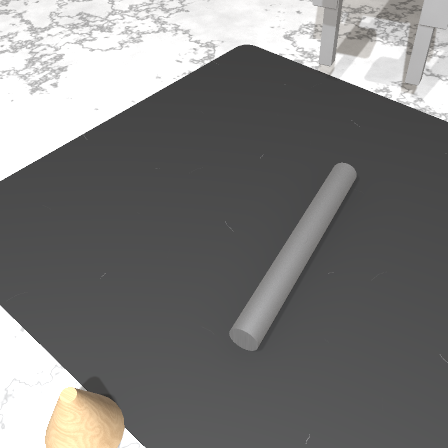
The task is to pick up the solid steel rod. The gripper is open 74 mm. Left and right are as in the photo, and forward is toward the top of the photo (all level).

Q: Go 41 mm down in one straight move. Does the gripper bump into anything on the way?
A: Yes.
